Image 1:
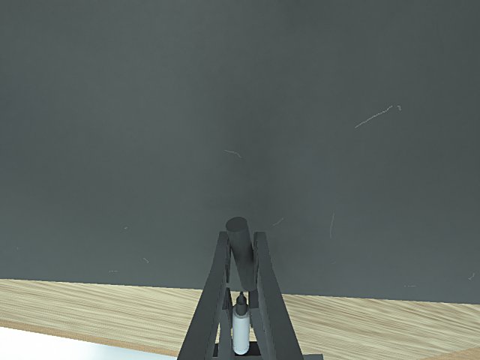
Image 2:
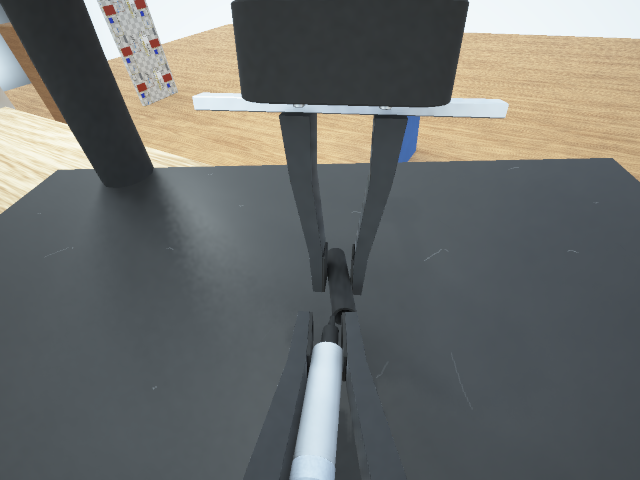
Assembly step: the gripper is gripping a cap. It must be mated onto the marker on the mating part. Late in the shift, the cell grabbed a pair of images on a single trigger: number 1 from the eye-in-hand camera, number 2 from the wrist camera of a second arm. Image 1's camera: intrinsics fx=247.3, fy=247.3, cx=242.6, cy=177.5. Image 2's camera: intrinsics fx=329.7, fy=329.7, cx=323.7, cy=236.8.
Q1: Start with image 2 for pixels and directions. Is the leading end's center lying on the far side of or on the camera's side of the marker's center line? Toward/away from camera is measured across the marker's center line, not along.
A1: far side
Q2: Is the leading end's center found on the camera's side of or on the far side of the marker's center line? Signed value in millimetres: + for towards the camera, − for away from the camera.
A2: -3.7
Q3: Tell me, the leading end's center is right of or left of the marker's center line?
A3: right
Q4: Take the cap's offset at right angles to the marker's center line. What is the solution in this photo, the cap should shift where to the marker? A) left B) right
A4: A
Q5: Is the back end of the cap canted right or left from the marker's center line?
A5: left
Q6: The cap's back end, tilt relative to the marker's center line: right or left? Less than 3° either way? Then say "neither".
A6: left
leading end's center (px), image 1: [250, 283]
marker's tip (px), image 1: [241, 293]
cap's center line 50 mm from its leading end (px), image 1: [237, 228]
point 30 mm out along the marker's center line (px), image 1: [242, 263]
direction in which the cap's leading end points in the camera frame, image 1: [0.16, 0.84, 0.52]
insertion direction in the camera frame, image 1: [-0.01, 0.85, 0.53]
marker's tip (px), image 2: [332, 317]
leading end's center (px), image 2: [344, 316]
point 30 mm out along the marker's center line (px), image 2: [337, 278]
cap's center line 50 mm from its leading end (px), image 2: [335, 258]
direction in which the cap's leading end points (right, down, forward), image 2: [0.06, 0.52, -0.85]
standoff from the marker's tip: 5.1 mm
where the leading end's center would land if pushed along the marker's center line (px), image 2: [344, 324]
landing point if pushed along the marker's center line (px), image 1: [250, 287]
